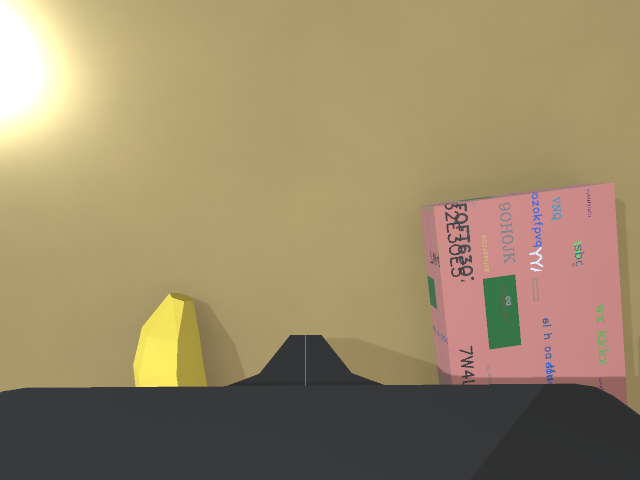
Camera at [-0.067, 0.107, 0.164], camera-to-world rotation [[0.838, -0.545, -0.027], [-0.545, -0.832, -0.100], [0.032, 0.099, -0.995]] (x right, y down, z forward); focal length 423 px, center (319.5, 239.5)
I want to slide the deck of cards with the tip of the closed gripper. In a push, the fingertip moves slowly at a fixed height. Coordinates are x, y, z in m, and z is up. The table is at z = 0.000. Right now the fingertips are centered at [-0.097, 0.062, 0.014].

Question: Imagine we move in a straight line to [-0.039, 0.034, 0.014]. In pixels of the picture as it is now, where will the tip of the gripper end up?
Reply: [478, 322]

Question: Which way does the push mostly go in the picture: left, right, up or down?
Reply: right

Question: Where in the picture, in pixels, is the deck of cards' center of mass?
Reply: [521, 312]

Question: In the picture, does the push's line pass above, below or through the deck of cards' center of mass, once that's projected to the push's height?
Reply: Through it

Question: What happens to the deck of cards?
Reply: It slides along with almost no turn.
